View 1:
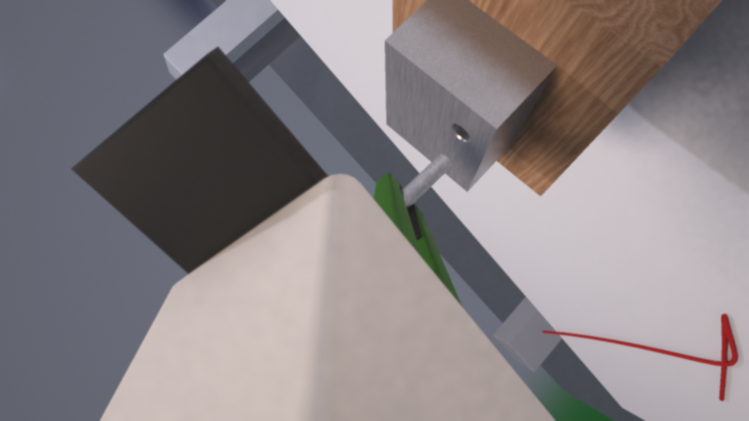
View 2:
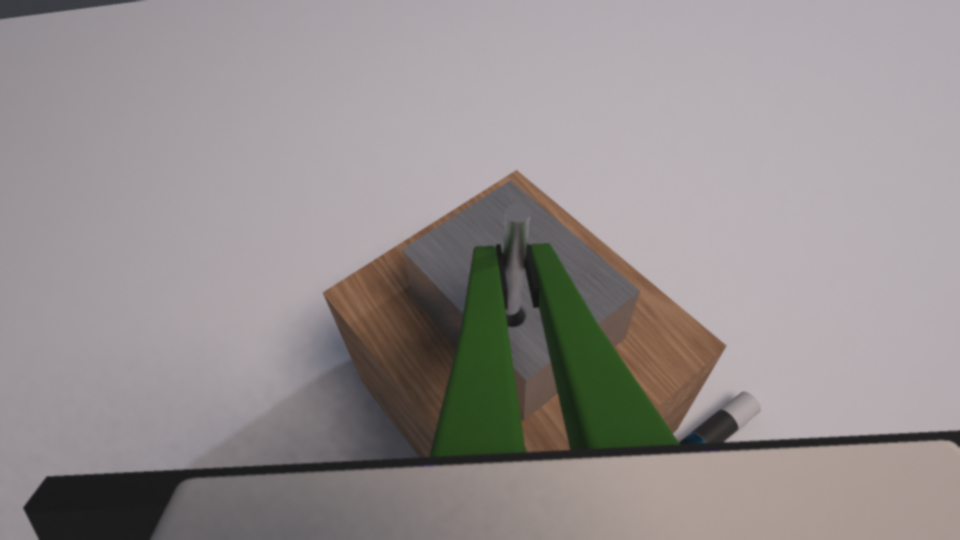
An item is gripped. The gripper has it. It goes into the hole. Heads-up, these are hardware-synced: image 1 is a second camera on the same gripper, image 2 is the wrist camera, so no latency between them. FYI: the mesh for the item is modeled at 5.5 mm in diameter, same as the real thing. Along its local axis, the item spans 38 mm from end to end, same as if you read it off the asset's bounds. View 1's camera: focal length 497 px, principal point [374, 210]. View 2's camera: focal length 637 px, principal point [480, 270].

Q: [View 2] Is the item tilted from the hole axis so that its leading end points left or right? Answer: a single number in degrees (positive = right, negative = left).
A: -3
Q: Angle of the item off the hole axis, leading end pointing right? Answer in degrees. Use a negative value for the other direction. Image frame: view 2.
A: -3
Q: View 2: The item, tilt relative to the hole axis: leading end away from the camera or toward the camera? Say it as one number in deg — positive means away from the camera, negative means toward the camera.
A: 0
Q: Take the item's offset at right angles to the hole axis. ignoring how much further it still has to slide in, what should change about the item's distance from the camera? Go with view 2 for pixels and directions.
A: make it farther
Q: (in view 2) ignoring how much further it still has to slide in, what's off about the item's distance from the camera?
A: it's too close
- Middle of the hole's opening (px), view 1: [460, 133]
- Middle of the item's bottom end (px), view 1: [445, 160]
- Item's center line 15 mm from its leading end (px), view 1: [412, 191]
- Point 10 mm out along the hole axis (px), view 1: [440, 154]
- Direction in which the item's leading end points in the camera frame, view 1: [0.71, -0.67, 0.20]
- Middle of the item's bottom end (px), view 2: [509, 306]
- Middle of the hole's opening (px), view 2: [512, 315]
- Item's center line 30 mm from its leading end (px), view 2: [515, 236]
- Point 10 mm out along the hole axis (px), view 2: [512, 296]
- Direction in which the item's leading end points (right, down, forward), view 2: [-0.01, 0.58, 0.82]
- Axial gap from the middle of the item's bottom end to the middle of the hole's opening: 11.5 mm
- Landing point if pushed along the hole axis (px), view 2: [509, 327]
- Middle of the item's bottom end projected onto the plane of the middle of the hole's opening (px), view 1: [469, 135]
